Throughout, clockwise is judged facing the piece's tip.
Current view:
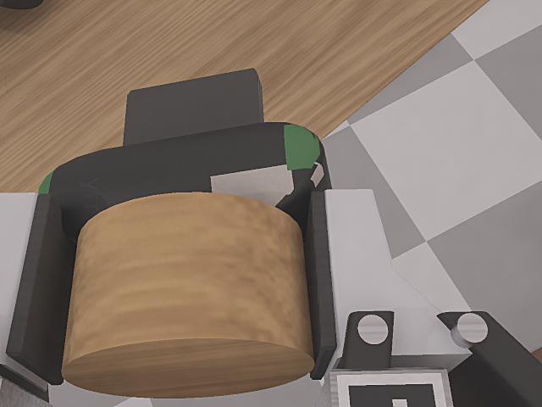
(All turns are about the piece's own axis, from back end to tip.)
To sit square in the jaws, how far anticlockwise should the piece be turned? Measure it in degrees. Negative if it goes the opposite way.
+12
